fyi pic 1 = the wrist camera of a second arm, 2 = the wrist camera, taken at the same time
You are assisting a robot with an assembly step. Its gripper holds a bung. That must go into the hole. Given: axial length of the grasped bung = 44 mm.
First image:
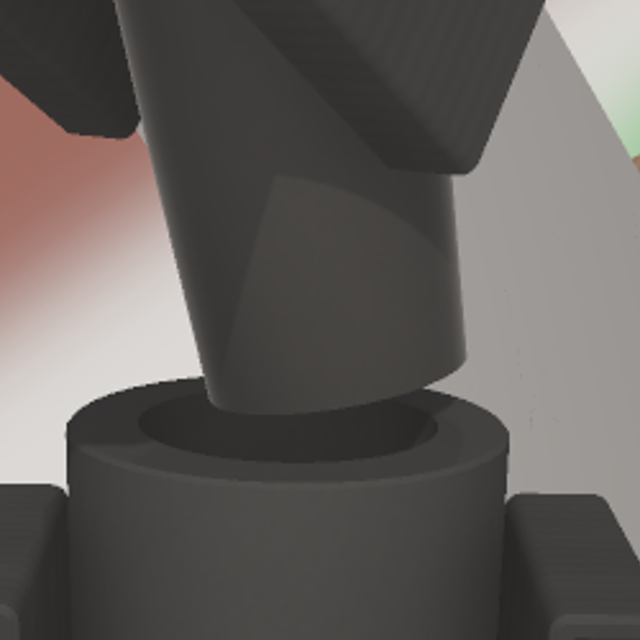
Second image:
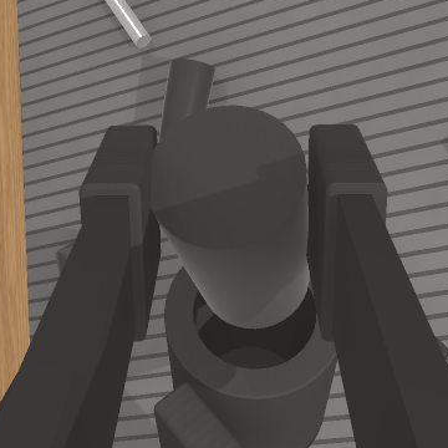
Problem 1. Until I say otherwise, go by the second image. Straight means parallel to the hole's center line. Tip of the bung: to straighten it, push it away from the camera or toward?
Toward
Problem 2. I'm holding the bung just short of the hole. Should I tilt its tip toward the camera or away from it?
Toward the camera.
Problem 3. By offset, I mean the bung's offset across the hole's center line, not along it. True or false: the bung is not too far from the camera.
False
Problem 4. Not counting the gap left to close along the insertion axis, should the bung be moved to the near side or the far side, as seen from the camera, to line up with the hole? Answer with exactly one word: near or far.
near
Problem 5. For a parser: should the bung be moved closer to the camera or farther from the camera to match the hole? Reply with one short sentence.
It should be moved closer to the camera.
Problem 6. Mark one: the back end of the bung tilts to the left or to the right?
left
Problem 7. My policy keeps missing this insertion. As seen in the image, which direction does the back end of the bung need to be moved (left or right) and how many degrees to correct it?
Right, 7.0 degrees
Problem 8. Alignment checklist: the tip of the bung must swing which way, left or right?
left
